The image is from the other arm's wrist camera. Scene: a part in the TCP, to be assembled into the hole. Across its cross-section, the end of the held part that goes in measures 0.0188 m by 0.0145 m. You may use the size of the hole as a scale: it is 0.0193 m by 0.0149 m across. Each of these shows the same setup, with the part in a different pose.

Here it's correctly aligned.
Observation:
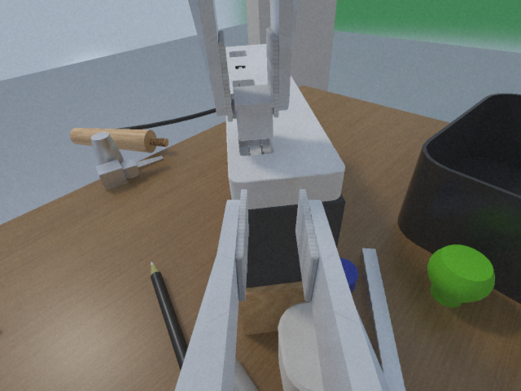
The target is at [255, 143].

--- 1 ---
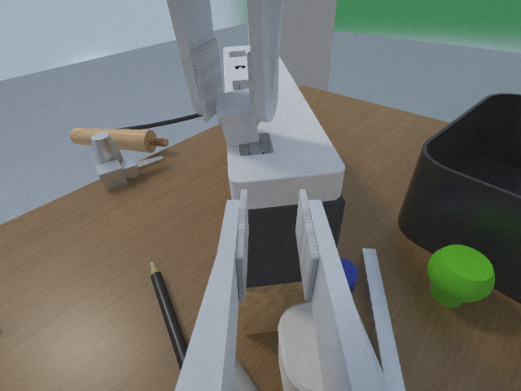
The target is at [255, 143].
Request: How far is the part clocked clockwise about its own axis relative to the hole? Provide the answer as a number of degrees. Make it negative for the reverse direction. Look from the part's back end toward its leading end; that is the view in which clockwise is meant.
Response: 1
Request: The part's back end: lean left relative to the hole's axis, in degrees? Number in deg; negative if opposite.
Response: 6
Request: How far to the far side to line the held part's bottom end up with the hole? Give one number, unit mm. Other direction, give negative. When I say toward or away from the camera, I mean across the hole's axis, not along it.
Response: -6.2
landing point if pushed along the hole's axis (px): [242, 138]
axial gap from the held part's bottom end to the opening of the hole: 2.6 mm

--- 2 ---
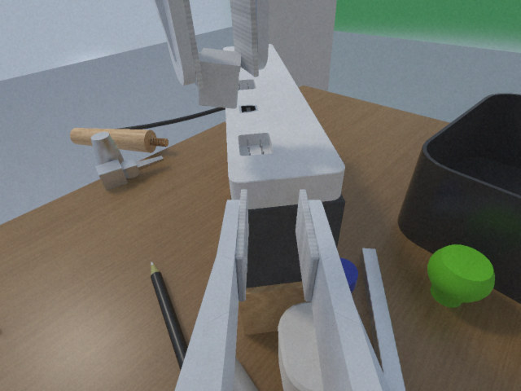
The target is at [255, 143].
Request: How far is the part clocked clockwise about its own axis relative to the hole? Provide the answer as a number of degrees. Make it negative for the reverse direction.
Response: 4
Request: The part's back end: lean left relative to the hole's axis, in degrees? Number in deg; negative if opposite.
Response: -9
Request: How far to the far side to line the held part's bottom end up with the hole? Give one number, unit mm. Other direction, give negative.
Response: 0.8
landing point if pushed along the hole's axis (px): [225, 147]
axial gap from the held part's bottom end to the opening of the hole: 22.3 mm

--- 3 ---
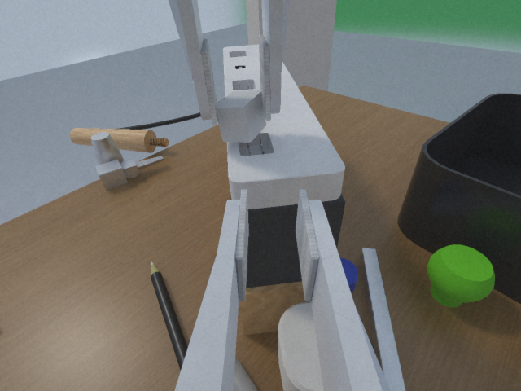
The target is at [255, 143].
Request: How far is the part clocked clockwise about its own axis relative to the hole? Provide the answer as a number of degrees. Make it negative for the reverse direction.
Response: 29
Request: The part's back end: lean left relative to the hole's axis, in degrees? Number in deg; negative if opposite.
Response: 7
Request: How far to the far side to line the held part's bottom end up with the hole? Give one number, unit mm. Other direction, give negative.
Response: -3.8
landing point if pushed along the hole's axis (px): [246, 140]
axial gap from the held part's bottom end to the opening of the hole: 3.7 mm

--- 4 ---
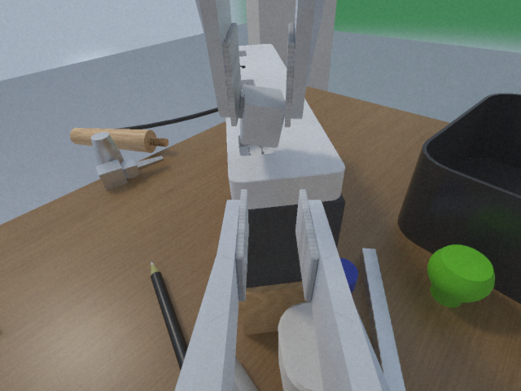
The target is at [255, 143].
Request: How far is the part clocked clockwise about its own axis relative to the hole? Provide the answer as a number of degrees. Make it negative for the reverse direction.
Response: 2
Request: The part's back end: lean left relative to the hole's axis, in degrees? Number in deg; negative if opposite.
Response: -12
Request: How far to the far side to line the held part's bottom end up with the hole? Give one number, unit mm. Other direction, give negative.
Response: 11.4
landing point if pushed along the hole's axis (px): [259, 156]
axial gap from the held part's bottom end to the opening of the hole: 10.3 mm

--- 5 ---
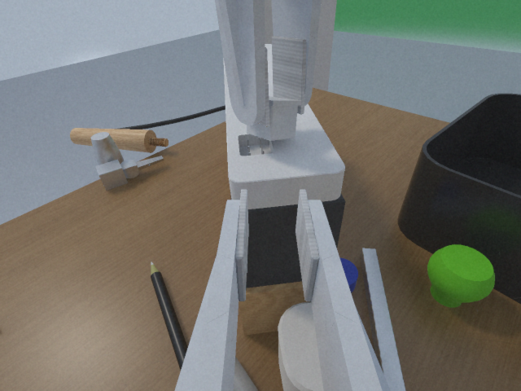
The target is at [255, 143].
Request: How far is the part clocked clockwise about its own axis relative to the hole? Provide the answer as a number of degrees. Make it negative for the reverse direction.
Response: -30
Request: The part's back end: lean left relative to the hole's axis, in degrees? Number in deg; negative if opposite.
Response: -5
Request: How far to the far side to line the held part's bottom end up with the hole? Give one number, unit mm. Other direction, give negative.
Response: -0.4
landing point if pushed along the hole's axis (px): [270, 142]
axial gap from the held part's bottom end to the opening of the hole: 3.5 mm

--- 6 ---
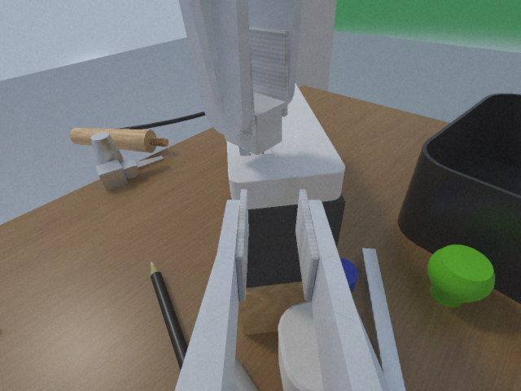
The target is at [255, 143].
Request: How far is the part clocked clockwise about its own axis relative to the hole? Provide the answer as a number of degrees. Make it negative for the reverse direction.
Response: -40
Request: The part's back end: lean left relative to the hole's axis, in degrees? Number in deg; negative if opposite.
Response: 0
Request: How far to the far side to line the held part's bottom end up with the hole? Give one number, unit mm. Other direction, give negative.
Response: 14.4
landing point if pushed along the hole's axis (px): [254, 160]
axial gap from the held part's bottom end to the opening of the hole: 9.5 mm
